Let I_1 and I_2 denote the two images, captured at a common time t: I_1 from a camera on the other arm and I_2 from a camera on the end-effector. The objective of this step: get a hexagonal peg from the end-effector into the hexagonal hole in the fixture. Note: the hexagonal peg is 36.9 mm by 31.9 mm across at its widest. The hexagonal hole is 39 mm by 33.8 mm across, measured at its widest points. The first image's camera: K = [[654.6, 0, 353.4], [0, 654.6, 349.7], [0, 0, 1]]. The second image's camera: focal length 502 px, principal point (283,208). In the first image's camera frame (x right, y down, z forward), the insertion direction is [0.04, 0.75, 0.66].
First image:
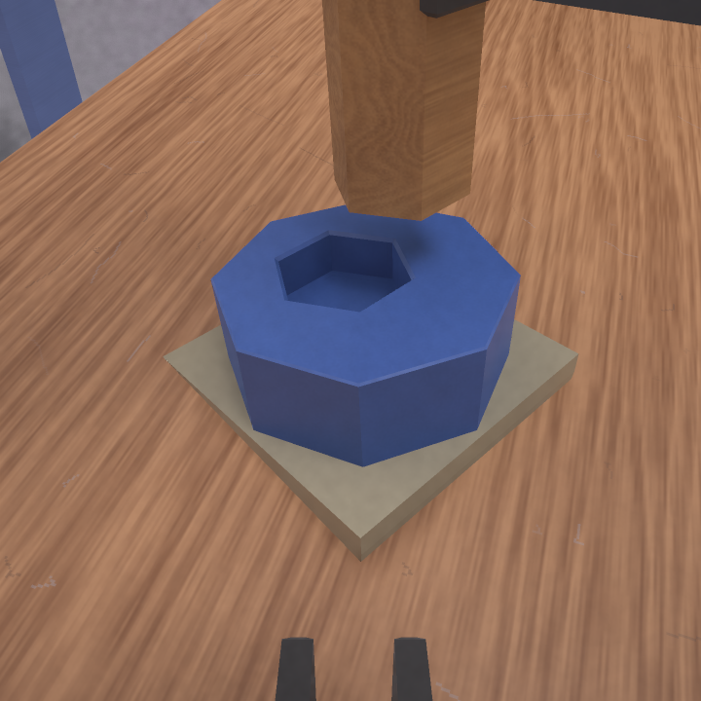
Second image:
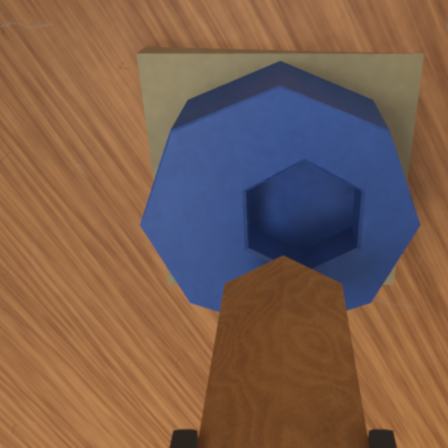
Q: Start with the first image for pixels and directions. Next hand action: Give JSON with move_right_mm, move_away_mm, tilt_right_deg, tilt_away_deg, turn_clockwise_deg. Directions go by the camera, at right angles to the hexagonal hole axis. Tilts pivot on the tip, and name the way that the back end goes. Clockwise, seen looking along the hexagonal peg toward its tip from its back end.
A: {"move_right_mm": -16.2, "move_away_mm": -6.9, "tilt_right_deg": 0, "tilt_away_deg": 0, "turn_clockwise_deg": 0}
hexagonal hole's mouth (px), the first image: (342,267)
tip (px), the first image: (400,186)
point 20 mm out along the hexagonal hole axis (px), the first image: (338,203)
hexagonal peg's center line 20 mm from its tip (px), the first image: (400,111)
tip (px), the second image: (283,310)
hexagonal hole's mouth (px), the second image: (303,222)
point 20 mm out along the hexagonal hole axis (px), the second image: (305,260)
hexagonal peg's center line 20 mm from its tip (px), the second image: (283,364)
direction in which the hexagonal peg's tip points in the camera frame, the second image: [0.00, -0.48, 0.88]
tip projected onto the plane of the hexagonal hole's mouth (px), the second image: (283,267)
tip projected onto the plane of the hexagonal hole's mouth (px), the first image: (400,251)
